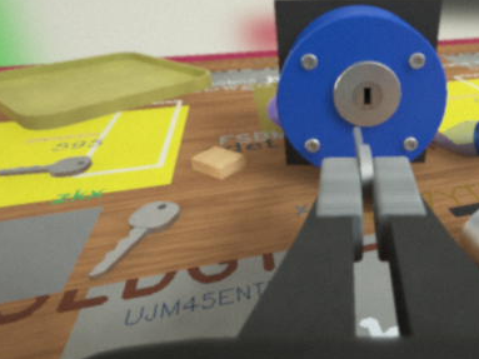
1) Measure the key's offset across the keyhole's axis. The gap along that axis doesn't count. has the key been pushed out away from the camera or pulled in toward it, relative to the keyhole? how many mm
pushed out away from the camera, 8 mm
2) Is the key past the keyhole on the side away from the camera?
Yes
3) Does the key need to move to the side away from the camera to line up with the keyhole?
No
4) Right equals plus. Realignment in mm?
7 mm
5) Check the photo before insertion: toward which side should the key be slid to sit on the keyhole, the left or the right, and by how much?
The right, 7 mm
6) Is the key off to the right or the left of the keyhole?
It's off to the left.
